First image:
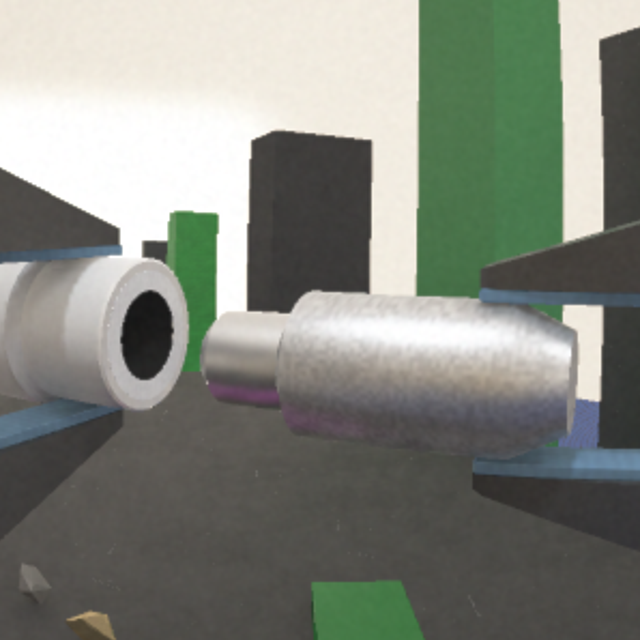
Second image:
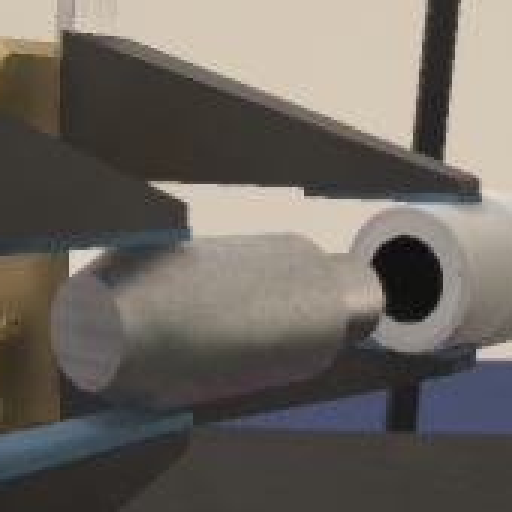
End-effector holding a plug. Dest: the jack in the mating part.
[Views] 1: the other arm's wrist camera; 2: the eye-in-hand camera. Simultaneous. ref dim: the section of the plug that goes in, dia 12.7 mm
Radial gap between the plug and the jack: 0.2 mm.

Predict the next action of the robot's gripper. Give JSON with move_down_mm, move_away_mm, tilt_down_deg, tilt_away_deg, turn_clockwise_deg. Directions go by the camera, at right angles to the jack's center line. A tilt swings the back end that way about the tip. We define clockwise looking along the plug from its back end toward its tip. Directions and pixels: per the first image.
{"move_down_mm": -1.7, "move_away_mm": 0.1, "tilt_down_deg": 0, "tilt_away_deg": 0, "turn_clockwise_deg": 0}
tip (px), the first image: [217, 355]
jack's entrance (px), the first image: [148, 335]
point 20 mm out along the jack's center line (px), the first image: [271, 348]
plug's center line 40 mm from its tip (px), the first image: [513, 379]
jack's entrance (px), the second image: [405, 279]
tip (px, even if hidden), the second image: [354, 298]
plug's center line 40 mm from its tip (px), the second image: [135, 326]
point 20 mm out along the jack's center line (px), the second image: [320, 291]
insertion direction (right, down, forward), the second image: [0.51, 0.00, 0.86]
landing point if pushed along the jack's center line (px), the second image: [402, 290]
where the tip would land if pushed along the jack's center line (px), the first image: [146, 347]
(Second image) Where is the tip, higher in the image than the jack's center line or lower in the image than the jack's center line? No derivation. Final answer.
lower
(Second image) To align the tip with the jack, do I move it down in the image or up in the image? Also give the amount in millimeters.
up, 1.5 mm
